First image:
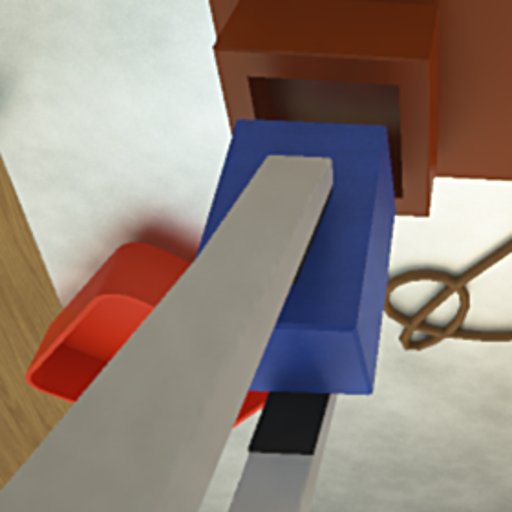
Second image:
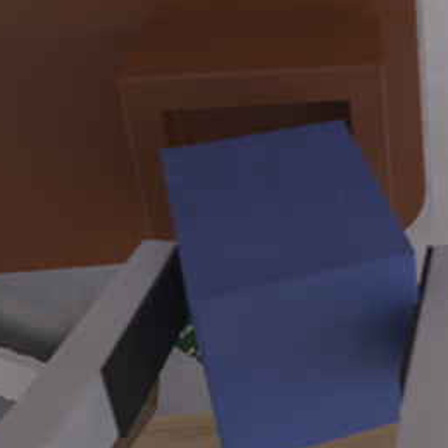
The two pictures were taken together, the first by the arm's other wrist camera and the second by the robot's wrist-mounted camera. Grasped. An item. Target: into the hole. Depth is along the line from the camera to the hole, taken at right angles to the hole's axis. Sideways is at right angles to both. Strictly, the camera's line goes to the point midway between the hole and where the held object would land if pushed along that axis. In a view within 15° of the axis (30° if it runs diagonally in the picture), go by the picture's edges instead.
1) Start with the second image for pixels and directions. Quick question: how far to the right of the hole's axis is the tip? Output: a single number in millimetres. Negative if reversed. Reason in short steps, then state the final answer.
Tip at [265, 208], hole at [268, 184]
Gap along the axis ≈ 6.7 mm
Pushed straight in, it lands at [268, 184]
Its miss has a component of 0.4 px to the right
Scale that way ≈ 7.32 px/mm
Offset = 0.4 / 7.32 = 0.1 mm
So: 0.1
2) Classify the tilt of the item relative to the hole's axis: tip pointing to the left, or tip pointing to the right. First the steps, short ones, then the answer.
Tip at [265, 208]
30 mm back along its center line: [310, 337]
If it were straight, that would be at [247, 349]
The difference has a component of 60.8 px to the right
At about 9.27 px/mm, that's 60.8 / 9.27 = 6.6 mm
Its tail end leans asin(6.6 / 30) = 13° that way, so its tip points to the left
So: Left
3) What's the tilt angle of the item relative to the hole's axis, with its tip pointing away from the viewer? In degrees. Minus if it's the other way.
3
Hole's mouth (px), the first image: [329, 141]
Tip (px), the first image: [322, 165]
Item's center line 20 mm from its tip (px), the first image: [301, 269]
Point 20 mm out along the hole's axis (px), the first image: [306, 219]
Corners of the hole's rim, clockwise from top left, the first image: [247, 76], [399, 84], [403, 198], [268, 191]
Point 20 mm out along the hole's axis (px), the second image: [257, 263]
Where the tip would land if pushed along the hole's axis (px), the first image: [330, 141]
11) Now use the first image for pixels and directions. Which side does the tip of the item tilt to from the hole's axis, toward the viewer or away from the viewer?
Toward
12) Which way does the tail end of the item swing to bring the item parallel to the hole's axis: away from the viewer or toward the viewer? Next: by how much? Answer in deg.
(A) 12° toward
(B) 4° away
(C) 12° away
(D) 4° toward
A
